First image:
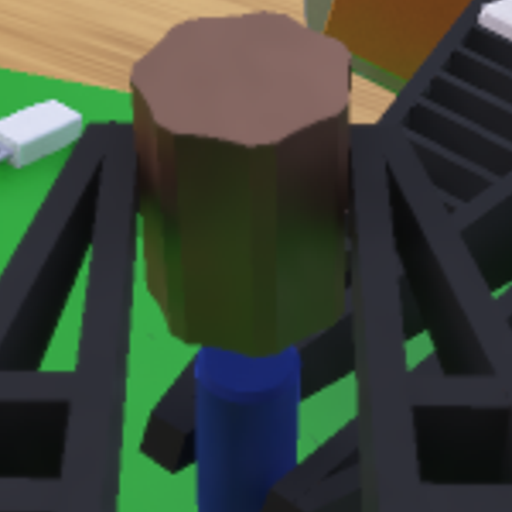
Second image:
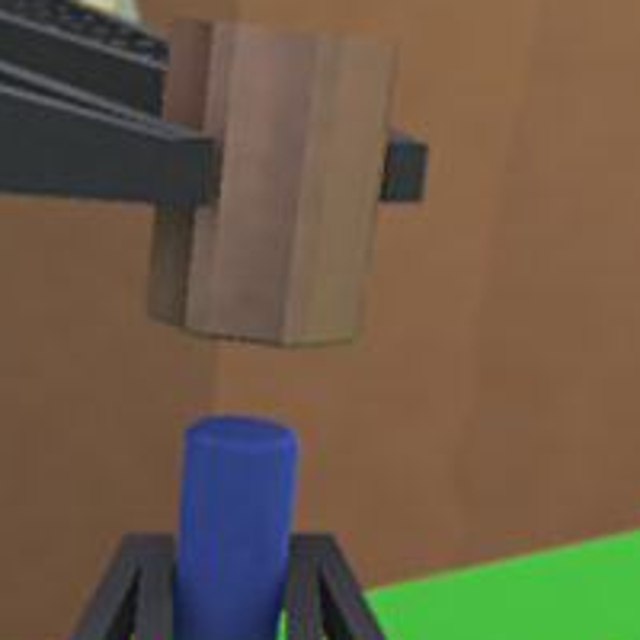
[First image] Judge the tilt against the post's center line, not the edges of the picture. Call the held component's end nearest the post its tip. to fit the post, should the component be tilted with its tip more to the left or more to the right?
left
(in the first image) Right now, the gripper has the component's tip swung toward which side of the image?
Right
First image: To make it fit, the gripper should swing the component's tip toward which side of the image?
Left
